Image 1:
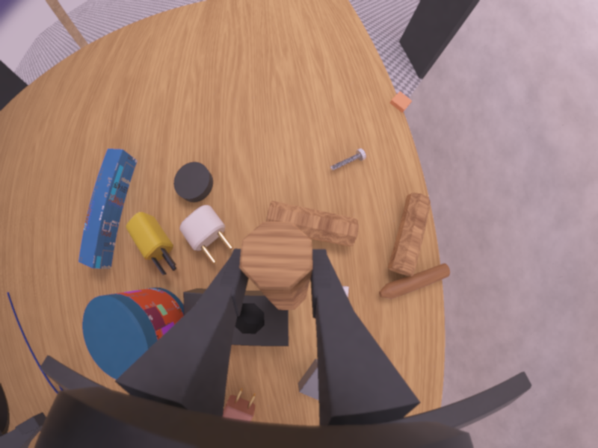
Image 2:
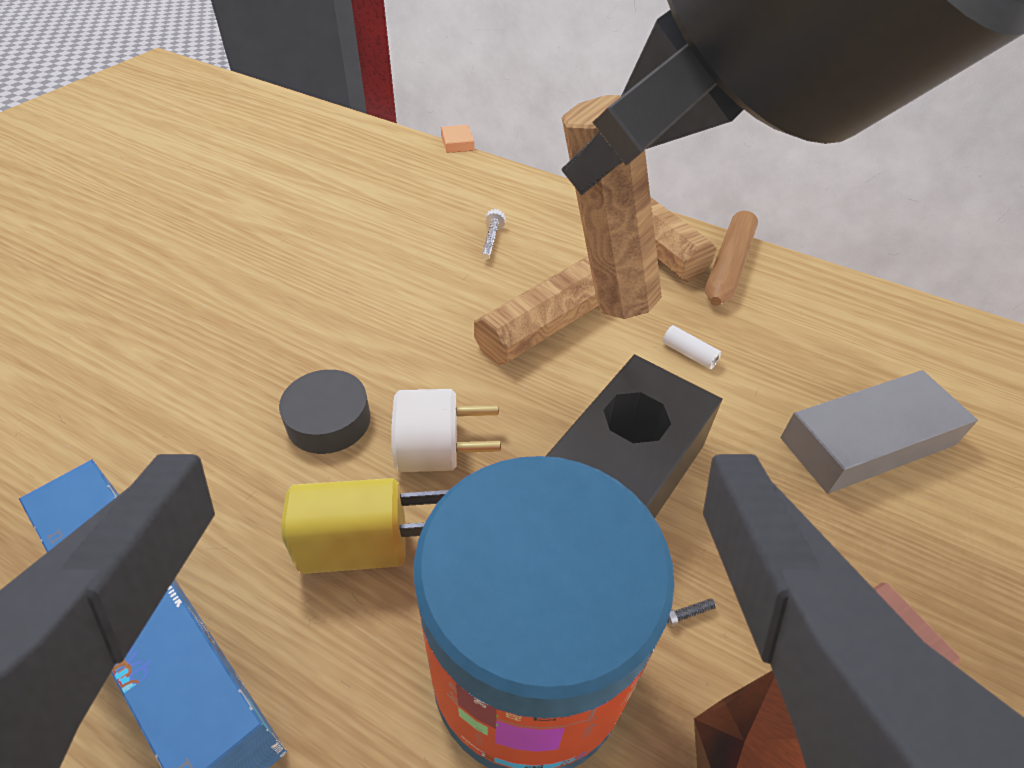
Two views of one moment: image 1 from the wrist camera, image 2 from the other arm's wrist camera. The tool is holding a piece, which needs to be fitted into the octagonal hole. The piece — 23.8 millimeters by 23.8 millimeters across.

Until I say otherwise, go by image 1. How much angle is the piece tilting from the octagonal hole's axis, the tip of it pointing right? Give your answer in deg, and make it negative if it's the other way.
4

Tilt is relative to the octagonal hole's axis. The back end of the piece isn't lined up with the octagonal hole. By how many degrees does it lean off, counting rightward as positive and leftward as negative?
-4°

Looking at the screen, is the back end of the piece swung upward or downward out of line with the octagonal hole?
upward

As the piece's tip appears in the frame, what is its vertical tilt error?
Tip tilted down

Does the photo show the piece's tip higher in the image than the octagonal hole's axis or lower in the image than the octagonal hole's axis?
higher

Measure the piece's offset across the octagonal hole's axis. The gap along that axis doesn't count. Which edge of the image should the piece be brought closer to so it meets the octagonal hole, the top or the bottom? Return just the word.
bottom
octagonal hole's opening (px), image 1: [248, 318]
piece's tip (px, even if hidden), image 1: [286, 291]
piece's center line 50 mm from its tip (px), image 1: [281, 272]
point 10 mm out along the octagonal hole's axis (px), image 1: [246, 321]
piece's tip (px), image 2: [628, 300]
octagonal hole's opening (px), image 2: [637, 416]
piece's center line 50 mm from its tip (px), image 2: [610, 183]
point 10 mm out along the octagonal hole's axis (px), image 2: [641, 400]
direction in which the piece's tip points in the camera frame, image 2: [0.24, 0.73, 0.64]
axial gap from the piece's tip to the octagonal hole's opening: 26.2 mm
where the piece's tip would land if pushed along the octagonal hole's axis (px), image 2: [618, 347]
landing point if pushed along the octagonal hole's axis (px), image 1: [286, 286]

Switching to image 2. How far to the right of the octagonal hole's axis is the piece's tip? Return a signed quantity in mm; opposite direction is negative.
-13.5
